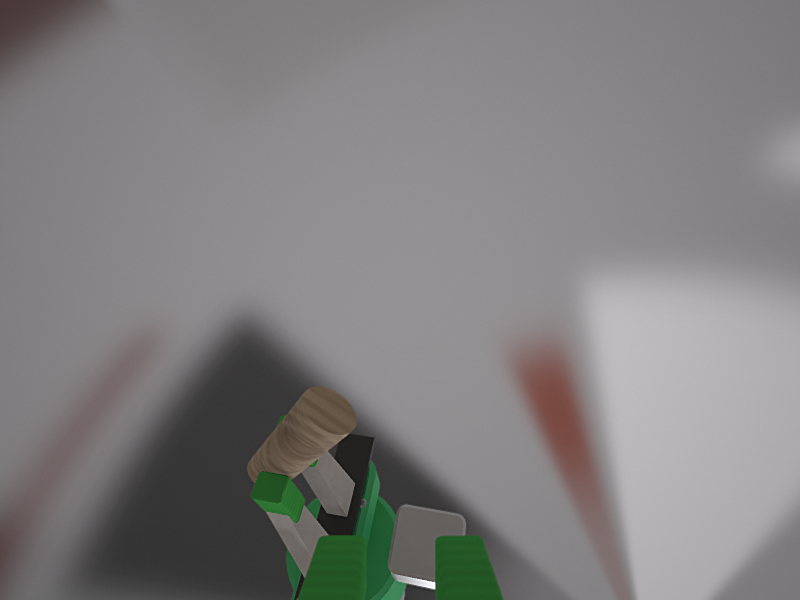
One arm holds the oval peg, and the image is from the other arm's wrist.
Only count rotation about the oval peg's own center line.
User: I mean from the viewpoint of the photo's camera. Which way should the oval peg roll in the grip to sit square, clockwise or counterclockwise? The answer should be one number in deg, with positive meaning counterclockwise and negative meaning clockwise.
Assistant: 14

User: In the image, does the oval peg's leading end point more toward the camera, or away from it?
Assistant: toward

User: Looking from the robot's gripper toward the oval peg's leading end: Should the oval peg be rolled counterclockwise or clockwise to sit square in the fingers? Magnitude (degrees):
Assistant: clockwise, 14 degrees
